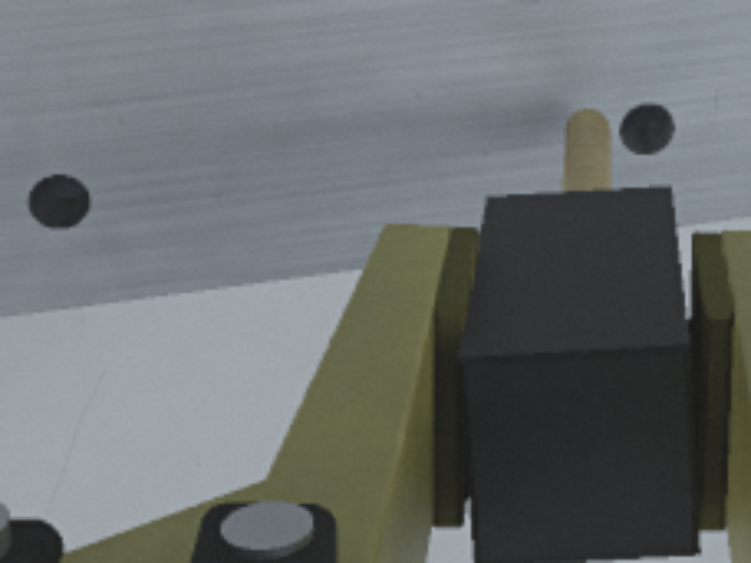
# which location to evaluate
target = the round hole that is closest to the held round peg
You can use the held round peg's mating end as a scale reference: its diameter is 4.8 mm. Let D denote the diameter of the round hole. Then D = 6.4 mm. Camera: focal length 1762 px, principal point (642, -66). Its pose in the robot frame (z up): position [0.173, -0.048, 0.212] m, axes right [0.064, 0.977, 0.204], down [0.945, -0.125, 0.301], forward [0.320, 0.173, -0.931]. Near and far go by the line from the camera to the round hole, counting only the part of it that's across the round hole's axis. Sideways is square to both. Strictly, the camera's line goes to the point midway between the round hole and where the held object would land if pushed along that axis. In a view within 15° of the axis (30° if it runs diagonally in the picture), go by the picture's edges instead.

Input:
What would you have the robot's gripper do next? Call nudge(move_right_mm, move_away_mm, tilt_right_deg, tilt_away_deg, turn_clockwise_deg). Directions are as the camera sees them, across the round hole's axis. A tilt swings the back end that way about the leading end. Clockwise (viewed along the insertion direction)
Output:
nudge(5.9, 5.9, 7, 10, 0)
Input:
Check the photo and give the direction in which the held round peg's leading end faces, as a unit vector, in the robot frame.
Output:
[0.12, 0.17, -0.98]
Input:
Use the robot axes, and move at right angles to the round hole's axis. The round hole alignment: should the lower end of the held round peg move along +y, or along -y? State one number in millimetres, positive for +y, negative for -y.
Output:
7.5
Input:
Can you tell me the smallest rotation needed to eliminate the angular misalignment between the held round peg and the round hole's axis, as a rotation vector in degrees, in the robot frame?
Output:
[-10, 7, 0]
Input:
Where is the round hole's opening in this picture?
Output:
(647, 129)
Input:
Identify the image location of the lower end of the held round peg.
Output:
(587, 128)
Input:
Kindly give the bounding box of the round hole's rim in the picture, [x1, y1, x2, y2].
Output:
[619, 103, 674, 155]
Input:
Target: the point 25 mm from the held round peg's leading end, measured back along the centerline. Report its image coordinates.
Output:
(586, 210)
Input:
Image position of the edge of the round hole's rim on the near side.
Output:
(636, 106)
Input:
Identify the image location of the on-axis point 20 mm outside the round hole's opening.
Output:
(687, 208)
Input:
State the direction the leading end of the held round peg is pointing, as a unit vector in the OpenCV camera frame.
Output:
[-0.02, -0.20, 0.98]
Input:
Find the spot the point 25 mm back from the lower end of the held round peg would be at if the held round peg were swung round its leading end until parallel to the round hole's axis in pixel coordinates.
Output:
(633, 235)
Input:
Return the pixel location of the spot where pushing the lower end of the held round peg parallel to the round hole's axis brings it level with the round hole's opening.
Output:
(579, 109)
